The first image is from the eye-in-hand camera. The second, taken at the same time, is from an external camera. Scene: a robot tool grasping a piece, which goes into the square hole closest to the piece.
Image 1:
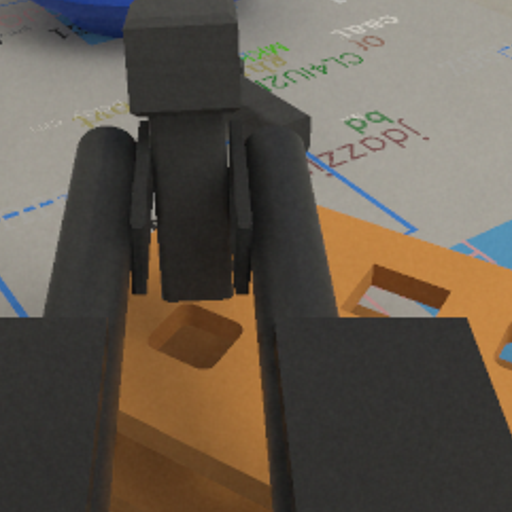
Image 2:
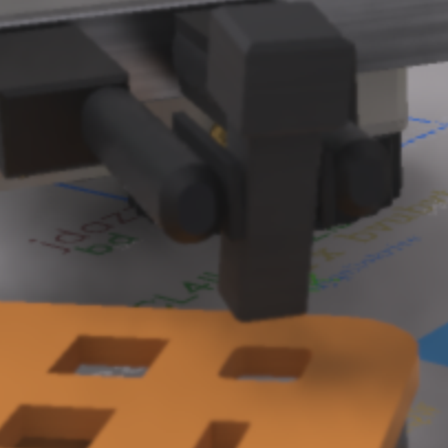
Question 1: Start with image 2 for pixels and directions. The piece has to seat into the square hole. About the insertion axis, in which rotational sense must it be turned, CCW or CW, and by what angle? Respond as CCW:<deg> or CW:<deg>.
CW:33
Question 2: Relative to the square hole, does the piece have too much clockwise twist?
No.
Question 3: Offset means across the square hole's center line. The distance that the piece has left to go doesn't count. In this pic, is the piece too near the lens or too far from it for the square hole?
Too near
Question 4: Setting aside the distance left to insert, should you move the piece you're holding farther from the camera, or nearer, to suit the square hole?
Farther
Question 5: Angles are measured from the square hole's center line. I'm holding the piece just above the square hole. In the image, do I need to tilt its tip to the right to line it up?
Yes
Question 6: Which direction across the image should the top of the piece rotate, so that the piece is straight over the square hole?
Left
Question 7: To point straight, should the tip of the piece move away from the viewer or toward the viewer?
toward
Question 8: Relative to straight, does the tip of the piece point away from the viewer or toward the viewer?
away
